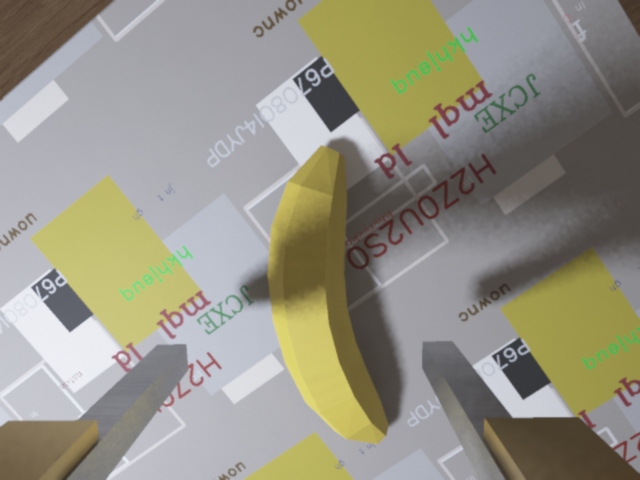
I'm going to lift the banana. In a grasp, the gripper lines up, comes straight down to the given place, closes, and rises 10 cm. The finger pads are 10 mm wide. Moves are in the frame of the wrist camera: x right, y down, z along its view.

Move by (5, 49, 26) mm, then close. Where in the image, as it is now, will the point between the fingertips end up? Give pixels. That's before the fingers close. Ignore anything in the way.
(318, 446)

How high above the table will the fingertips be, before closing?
14 mm

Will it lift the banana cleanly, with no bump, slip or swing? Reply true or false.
false

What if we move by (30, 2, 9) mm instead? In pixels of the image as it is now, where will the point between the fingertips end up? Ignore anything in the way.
(380, 350)

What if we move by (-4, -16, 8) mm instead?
(295, 307)

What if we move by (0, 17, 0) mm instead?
(304, 400)

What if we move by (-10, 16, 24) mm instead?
(283, 373)

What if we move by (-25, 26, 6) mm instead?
(239, 415)
